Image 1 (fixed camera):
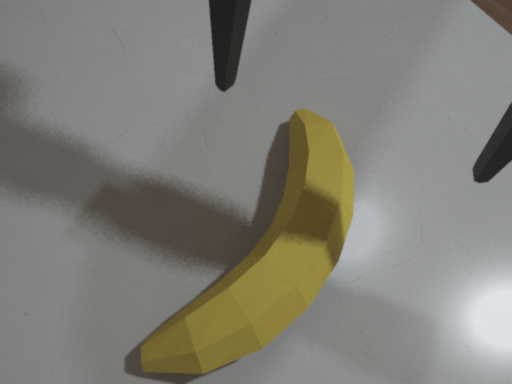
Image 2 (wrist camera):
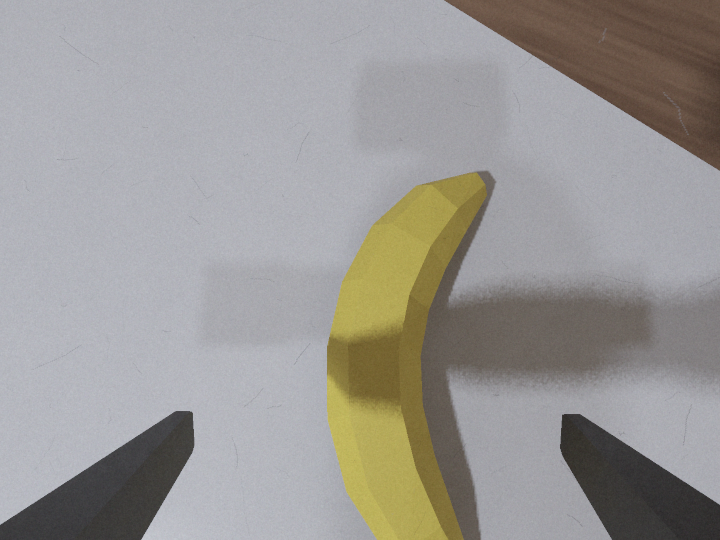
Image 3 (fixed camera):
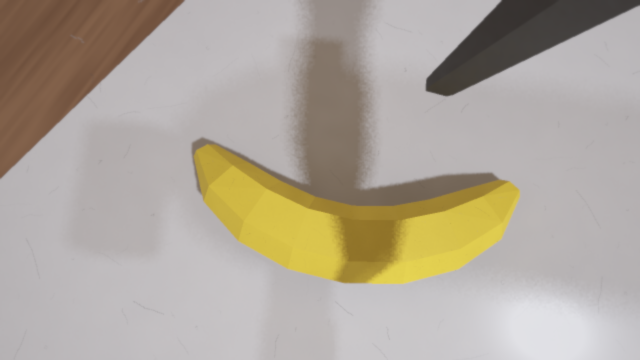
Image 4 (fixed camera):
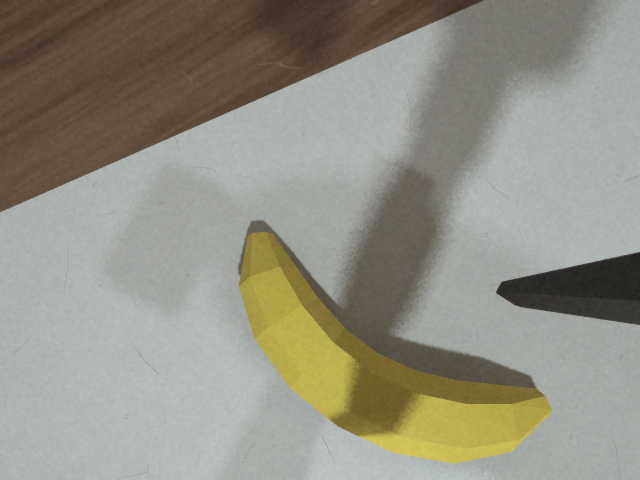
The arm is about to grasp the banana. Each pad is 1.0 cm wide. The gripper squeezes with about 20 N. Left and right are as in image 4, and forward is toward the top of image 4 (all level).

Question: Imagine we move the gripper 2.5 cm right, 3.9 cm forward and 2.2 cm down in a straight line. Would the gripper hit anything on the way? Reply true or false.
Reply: false
